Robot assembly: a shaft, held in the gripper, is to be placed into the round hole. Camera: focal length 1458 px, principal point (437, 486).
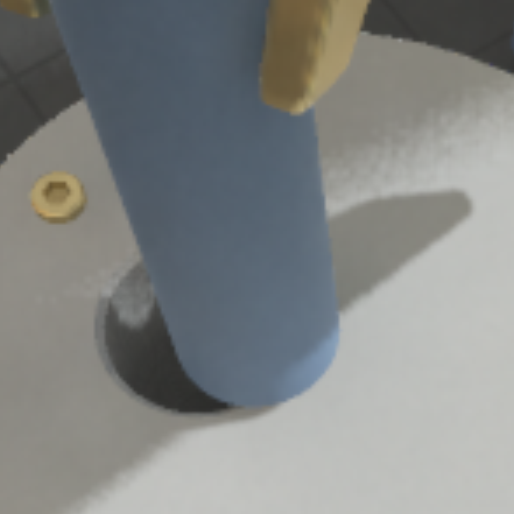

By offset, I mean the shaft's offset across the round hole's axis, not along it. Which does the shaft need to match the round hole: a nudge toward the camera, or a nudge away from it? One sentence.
It needs a nudge away from the camera.
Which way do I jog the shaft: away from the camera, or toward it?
away
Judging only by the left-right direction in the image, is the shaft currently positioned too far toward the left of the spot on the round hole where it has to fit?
No
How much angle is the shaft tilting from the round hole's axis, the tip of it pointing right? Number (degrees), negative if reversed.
0.6
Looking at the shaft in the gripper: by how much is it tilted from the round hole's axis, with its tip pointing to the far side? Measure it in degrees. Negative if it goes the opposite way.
-0.5
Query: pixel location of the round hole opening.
(200, 320)
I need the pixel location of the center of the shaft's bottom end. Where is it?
(259, 341)
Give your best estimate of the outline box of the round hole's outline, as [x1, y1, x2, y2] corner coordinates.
[102, 236, 297, 409]
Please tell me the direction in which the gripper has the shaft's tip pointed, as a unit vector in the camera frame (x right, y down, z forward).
[-0.01, 0.36, 0.93]
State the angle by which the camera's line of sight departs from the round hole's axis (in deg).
28.1°
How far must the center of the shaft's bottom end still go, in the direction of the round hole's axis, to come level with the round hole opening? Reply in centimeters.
0.02 cm
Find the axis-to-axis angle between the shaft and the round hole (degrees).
0.8°
